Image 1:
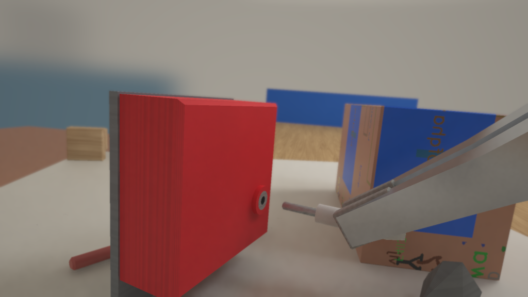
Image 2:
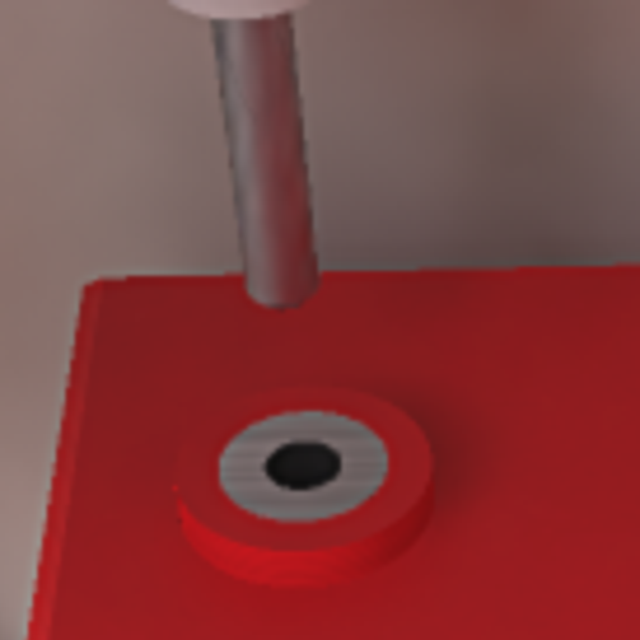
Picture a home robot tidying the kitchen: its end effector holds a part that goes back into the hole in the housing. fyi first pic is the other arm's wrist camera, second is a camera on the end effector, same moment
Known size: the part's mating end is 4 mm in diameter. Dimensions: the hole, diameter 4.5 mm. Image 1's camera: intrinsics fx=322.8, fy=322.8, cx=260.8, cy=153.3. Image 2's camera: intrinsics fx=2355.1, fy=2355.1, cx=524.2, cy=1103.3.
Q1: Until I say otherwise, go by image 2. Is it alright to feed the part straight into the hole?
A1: Yes. It's lined up and straight, so slide it straight in.
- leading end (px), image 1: [283, 205]
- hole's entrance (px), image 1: [262, 200]
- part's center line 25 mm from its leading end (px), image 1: [332, 216]
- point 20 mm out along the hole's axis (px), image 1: [299, 208]
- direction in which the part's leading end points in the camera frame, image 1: [-0.89, -0.14, 0.44]
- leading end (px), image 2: [283, 294]
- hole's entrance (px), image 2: [303, 465]
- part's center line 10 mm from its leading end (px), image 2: [263, 123]
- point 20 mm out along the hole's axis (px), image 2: [267, 151]
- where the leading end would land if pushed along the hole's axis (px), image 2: [303, 464]
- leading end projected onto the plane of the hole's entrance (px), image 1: [262, 200]
